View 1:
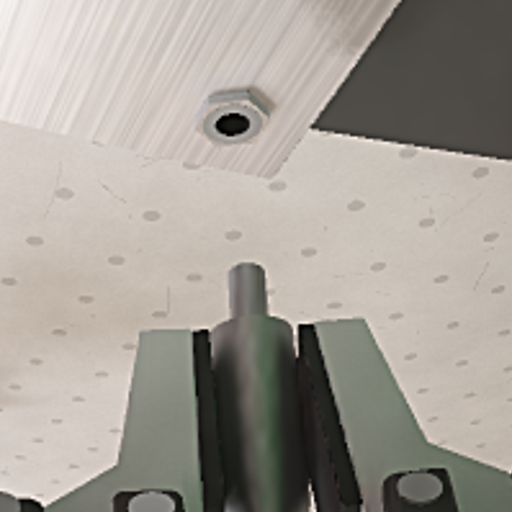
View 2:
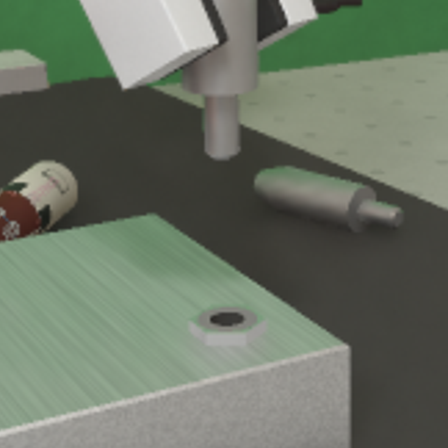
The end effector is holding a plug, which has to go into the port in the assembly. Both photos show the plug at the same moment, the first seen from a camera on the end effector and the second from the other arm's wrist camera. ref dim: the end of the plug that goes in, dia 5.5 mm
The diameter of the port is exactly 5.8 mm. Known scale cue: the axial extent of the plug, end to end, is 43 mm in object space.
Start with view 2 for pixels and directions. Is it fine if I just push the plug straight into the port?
Yes. It's lined up and straight, so slide it straight in.
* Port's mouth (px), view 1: x=232, y=124
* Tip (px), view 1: x=245, y=268
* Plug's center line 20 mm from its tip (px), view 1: x=255, y=392
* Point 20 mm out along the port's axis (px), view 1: x=241, y=224
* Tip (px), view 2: x=222, y=155
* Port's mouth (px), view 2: x=227, y=319
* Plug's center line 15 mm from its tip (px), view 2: x=219, y=60
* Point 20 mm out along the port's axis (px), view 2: x=223, y=203
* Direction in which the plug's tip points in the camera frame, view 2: [0.01, 0.91, 0.41]
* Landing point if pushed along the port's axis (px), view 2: x=228, y=319
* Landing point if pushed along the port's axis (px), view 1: x=232, y=124
